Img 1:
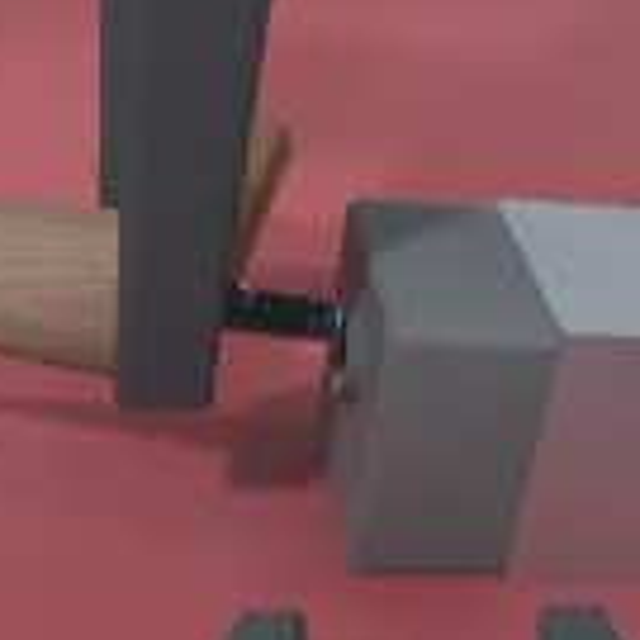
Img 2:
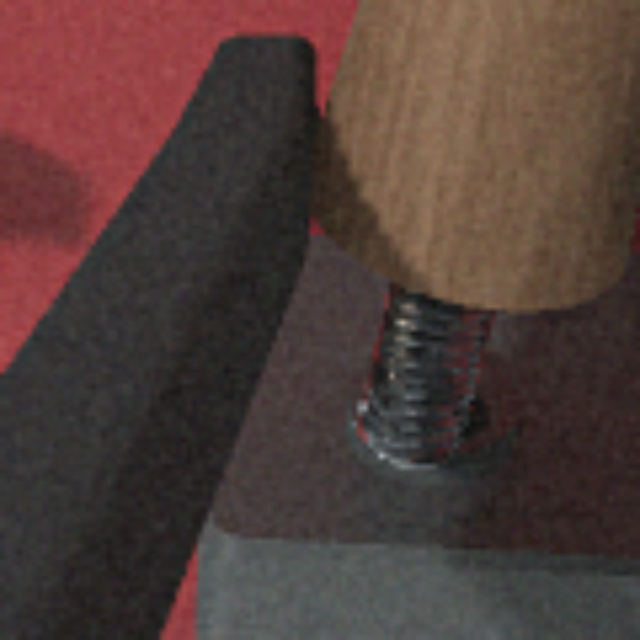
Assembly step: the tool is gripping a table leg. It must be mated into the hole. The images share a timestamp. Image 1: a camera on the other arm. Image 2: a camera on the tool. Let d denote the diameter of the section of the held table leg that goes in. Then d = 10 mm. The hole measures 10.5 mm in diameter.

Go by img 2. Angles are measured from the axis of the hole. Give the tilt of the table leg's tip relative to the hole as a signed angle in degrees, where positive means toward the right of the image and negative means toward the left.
-10°
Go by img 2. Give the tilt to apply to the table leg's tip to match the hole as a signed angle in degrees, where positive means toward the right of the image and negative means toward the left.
+10°
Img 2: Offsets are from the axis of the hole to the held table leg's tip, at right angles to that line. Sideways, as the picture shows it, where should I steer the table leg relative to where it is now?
Further right
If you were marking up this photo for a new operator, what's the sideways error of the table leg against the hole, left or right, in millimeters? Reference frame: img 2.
Left, 2 mm
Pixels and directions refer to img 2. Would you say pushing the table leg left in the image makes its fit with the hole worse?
Yes
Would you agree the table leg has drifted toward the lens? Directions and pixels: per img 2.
Yes
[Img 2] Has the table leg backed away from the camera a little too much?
No
